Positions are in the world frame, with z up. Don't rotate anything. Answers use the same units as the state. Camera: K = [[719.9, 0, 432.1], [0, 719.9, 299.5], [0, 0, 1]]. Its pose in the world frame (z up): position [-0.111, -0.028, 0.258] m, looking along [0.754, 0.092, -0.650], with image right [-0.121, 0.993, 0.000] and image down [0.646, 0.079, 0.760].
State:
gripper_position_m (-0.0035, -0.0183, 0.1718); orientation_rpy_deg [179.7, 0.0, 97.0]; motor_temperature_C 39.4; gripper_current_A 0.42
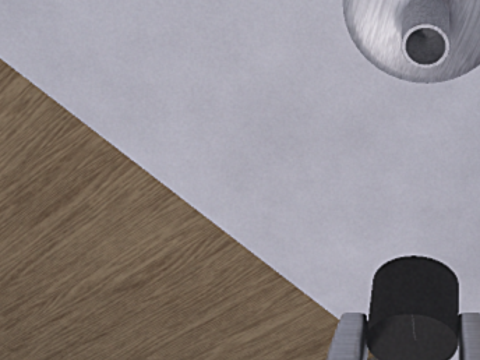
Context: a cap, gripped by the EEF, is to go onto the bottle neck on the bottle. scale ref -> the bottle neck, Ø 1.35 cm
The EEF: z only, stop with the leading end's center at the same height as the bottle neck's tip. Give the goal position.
(-0.0035, -0.0183, 0.0876)

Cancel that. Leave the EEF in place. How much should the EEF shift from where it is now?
(0.0000, 0.0000, 0.0000)
